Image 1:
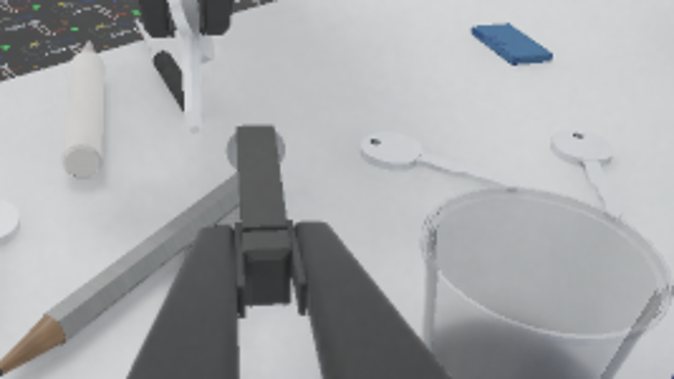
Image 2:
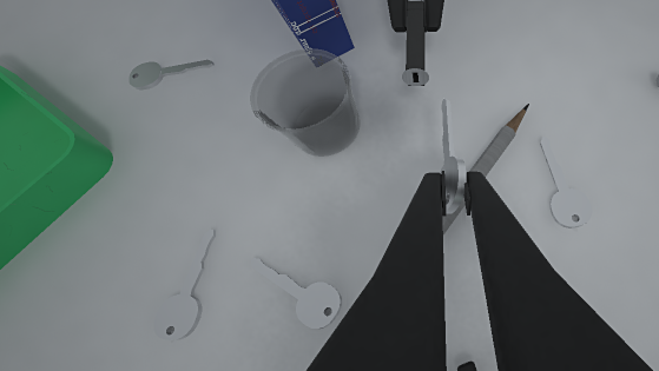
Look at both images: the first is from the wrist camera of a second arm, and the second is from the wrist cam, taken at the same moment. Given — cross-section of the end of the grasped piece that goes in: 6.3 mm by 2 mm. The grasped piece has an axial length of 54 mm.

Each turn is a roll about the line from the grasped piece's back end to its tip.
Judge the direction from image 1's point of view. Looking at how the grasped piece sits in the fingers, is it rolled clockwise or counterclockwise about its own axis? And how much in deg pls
23° counterclockwise
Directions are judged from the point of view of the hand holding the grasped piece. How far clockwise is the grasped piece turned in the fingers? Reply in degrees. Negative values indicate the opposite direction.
23
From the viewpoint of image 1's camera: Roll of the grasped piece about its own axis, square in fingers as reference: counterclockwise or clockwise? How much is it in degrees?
23° counterclockwise
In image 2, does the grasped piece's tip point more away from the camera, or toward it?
Away
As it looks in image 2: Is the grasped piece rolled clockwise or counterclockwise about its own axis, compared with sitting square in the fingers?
Clockwise
